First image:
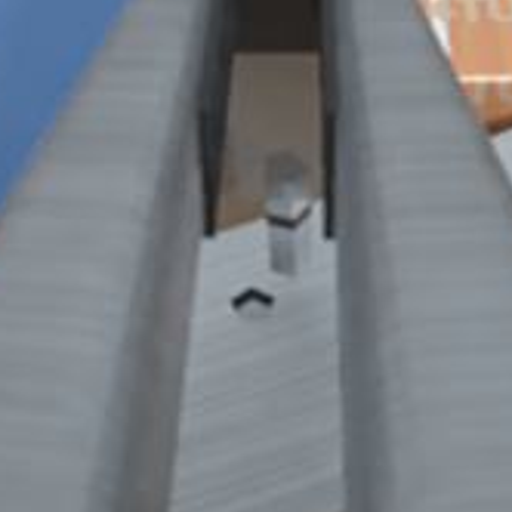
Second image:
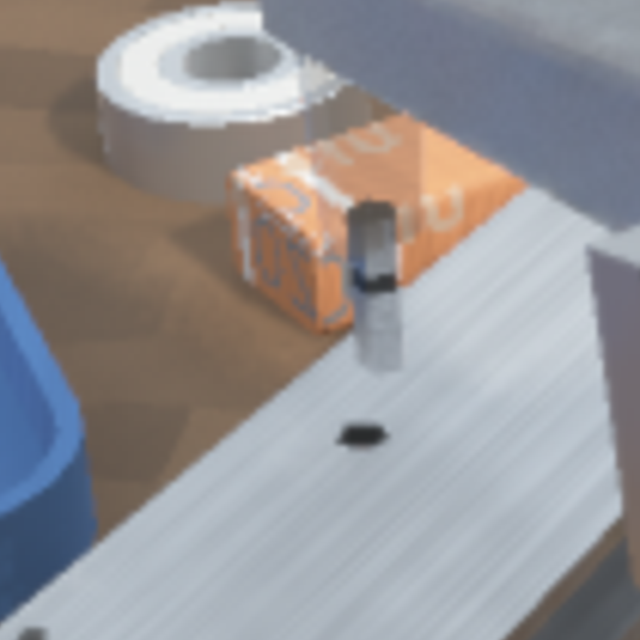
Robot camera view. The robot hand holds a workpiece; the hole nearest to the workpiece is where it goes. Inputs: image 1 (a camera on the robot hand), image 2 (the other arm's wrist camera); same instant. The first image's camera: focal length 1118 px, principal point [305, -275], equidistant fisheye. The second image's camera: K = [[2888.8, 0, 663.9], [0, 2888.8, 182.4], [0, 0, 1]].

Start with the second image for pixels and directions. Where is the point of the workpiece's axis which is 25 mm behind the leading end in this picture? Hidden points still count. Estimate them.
[365, 129]
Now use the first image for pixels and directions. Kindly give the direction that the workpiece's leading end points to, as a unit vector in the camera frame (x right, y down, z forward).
[0.02, 0.90, 0.44]
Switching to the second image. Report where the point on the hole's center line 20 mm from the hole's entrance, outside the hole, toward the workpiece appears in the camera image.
[348, 253]
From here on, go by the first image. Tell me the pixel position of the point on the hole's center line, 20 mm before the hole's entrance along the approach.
[243, 195]
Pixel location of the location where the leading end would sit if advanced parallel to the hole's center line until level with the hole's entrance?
[290, 288]
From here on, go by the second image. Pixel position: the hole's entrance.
[363, 436]
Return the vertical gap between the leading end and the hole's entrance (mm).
5.4 mm
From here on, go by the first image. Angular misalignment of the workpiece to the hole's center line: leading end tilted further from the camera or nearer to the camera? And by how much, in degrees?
0.0 deg
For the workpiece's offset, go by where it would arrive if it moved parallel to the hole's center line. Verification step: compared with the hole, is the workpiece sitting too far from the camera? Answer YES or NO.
YES
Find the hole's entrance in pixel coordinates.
[252, 304]
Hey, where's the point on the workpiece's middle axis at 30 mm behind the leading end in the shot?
[280, 72]
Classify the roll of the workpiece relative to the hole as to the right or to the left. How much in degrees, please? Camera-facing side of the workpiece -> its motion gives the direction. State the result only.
Left, 23.4 deg
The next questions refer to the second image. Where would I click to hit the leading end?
[383, 362]
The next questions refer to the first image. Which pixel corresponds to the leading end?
[289, 261]
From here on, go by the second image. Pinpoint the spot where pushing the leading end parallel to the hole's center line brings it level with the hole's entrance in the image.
[387, 410]
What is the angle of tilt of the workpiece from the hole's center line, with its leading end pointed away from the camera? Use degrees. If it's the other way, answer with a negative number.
0.0
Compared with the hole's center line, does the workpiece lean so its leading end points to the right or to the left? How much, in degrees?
0.0 deg
